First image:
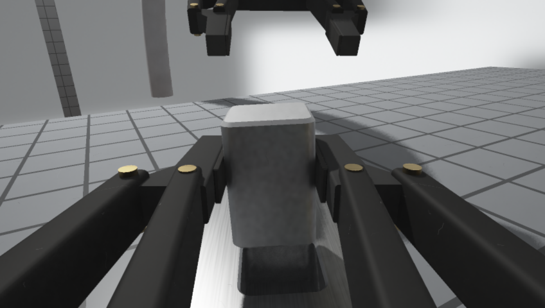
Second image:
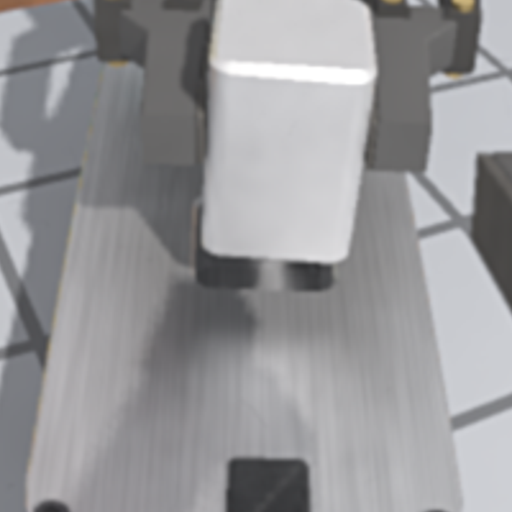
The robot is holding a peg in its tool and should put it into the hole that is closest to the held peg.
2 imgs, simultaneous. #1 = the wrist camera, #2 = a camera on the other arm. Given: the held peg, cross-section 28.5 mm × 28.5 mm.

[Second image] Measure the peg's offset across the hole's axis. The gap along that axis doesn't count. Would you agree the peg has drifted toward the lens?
Yes
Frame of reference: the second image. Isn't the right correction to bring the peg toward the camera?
No
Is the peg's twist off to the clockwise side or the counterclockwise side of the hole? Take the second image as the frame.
clockwise
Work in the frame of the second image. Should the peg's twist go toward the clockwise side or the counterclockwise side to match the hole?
counterclockwise
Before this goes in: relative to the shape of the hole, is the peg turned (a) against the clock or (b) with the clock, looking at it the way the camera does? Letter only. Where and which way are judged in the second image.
b
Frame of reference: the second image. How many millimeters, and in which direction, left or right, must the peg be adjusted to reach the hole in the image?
2.1 mm, left
